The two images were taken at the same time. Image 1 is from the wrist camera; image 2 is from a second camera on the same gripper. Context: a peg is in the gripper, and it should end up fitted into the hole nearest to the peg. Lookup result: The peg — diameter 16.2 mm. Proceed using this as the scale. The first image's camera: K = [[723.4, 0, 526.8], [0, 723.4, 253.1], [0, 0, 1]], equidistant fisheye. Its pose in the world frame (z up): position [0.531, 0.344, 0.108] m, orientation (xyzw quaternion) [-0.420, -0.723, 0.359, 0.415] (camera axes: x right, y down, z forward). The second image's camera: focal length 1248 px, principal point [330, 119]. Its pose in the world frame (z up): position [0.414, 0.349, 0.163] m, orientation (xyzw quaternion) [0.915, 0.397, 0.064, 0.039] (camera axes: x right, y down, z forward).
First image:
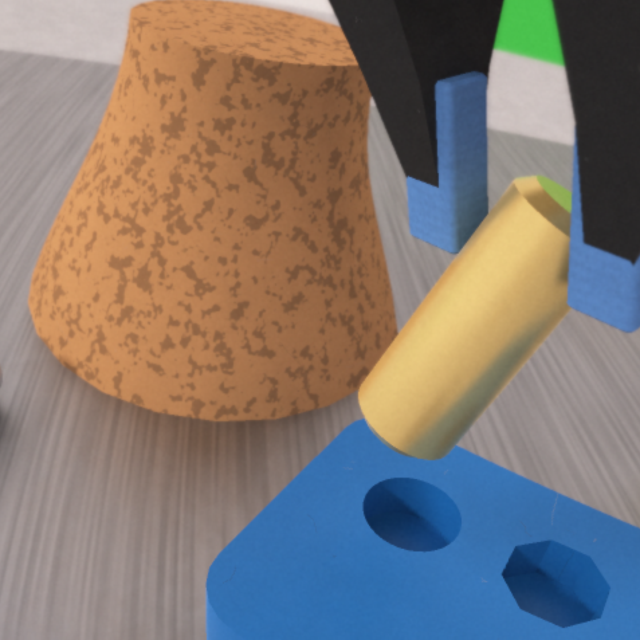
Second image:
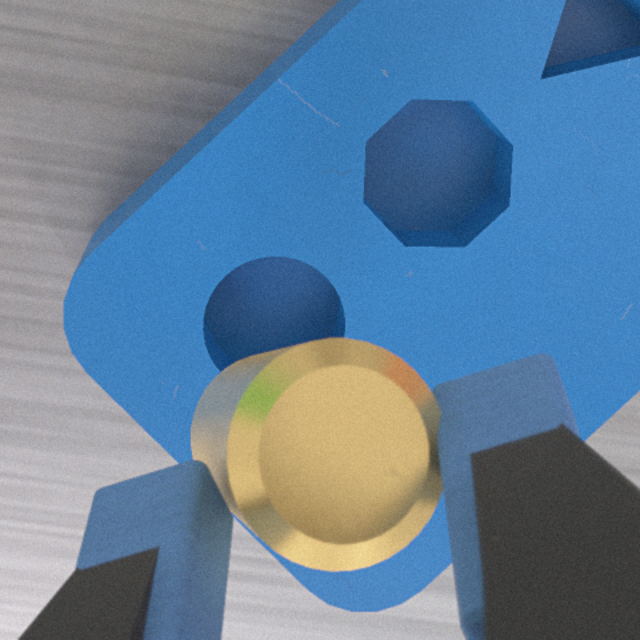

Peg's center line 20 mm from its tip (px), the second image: [298, 441]
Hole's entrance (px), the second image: [274, 326]
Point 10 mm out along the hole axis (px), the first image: [425, 471]
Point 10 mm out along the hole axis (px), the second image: [278, 352]
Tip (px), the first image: [399, 426]

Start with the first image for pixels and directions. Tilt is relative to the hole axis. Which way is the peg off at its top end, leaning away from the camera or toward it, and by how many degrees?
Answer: Away from the camera, 6°

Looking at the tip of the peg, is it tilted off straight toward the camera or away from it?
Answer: Toward
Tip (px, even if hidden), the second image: [268, 434]

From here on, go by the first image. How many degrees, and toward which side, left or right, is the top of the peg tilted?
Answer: 19 degrees, right

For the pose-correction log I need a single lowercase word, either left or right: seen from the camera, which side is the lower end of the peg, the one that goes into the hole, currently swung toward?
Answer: left
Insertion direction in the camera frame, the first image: [-0.30, 0.87, 0.40]
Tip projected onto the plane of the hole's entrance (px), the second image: [262, 374]
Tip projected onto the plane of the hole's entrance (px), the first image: [376, 510]
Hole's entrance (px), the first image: [412, 513]
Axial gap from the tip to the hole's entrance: 19 mm

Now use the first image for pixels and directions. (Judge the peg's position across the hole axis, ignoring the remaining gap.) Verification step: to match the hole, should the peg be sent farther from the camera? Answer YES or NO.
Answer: YES

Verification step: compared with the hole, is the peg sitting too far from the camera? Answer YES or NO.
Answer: NO
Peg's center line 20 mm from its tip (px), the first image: [476, 328]
